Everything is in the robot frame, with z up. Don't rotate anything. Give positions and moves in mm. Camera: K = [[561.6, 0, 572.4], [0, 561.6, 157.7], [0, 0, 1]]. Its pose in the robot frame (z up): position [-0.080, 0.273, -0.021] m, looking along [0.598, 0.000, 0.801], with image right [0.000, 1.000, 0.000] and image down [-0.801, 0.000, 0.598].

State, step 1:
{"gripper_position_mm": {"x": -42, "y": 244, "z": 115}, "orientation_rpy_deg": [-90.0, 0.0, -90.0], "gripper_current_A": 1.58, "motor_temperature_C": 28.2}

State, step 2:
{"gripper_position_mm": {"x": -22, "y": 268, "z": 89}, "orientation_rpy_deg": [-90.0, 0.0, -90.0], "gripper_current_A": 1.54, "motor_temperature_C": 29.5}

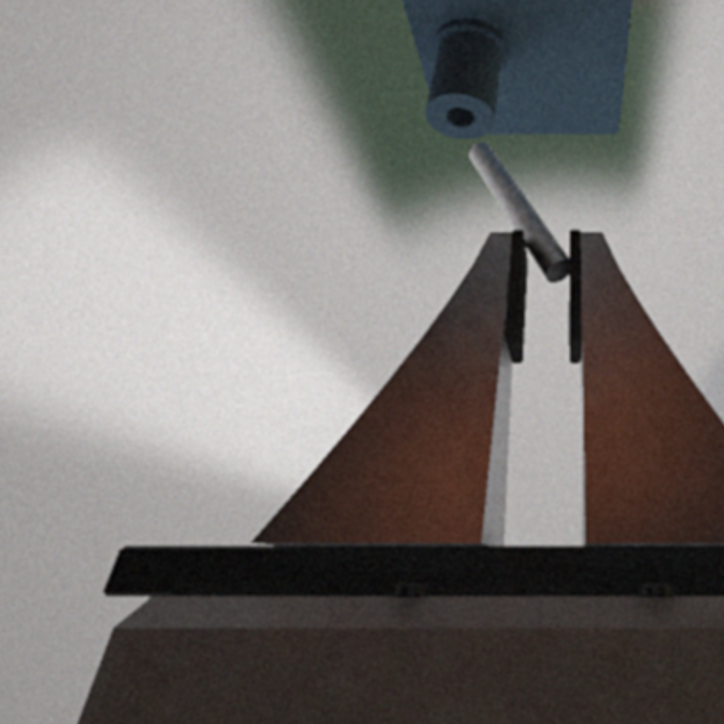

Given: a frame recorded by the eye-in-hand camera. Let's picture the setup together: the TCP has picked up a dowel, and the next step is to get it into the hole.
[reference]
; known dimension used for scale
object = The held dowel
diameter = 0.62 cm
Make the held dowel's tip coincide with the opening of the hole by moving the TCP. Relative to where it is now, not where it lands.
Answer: {"x": 10, "y": -5, "z": 0}
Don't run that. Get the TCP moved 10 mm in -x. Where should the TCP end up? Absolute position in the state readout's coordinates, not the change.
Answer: {"x": -32, "y": 268, "z": 89}
